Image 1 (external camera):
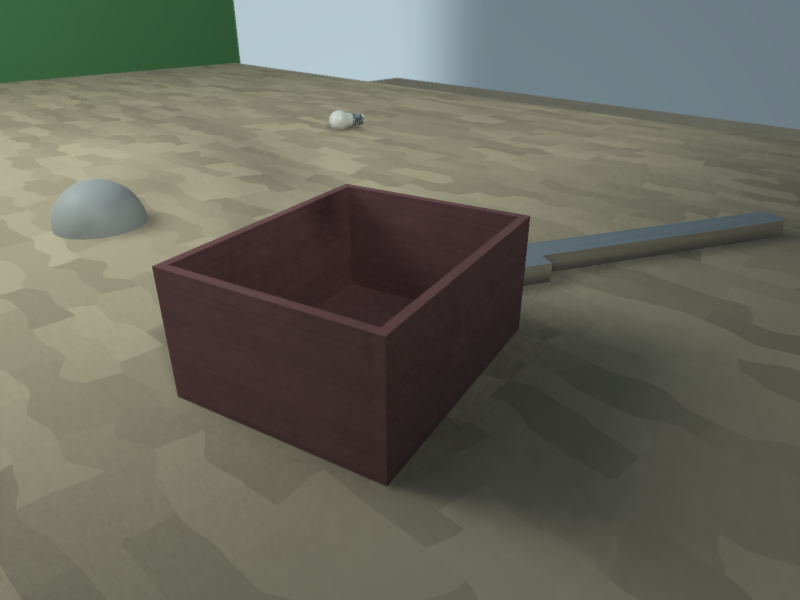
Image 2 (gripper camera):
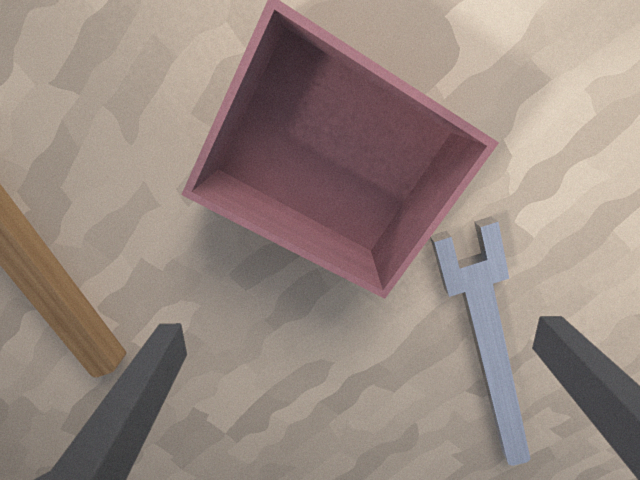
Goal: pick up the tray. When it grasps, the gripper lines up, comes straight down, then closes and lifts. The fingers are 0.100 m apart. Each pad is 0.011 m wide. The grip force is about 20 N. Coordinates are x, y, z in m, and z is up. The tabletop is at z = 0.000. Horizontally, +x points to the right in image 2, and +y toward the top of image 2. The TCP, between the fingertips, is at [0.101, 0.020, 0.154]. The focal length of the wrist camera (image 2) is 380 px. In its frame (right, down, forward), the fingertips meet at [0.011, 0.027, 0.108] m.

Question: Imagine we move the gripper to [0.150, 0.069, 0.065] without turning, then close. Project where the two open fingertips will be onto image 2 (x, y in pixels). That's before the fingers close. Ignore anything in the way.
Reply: [342, 128] and [563, 123]

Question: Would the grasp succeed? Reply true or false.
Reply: false
